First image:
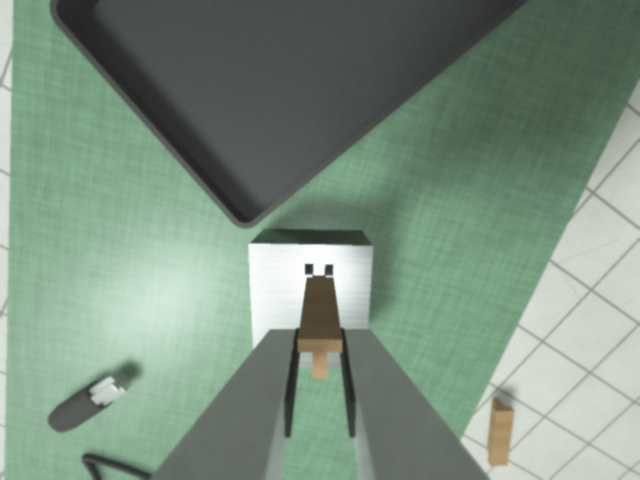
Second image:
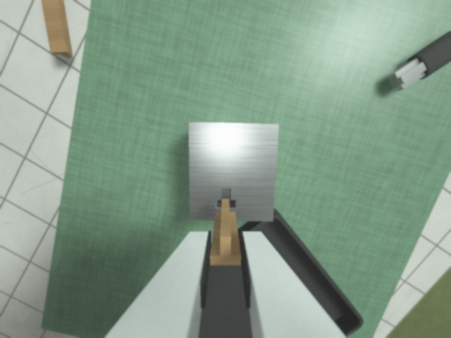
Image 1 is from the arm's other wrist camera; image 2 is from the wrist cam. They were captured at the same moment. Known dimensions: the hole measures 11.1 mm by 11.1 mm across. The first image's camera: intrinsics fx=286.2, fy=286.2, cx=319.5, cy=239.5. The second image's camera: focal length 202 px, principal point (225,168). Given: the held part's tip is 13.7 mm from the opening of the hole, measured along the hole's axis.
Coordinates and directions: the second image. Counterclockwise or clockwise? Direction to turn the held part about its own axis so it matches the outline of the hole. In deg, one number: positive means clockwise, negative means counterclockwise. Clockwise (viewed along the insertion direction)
1
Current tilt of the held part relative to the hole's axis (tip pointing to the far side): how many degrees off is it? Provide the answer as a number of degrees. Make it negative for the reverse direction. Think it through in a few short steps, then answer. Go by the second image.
If it were straight, the held part would be seen about 20° from end-on
It's seen about 20° from end-on
Its back end leans 20 - 20 = 0°
=> 0
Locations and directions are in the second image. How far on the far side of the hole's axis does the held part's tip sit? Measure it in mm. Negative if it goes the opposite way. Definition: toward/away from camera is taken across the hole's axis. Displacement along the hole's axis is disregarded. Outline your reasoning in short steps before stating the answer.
The second image: tip at (225,208), hole at (226,198)
The first image: tip at (320,289), hole at (318,277)
Let g be the gap along the axis, d the offset away from the second image's camera, and s the offset to the right in the second image
s ≈ -0.5 mm
In the second image it looks 4.9 mm out along the axis: 0.3 g + 0.95 d + 0.01 s = 4.9
In the first image it looks 4.3 mm out along the axis: 0.36 g - 0.93 d + 0.02 s = 4.3
Solving: g = 13.9 mm, d = 0.8 mm
=> 0.8
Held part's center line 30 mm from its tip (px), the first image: (320,339)
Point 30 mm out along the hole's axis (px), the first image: (318,314)
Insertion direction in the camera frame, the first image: [0.00, -0.24, 0.97]
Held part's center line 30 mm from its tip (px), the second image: (225,238)
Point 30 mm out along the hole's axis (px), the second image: (226,220)
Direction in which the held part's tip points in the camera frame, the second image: [0.00, -0.16, 0.99]
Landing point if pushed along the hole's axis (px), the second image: (225,199)
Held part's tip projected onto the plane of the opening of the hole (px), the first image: (320,275)
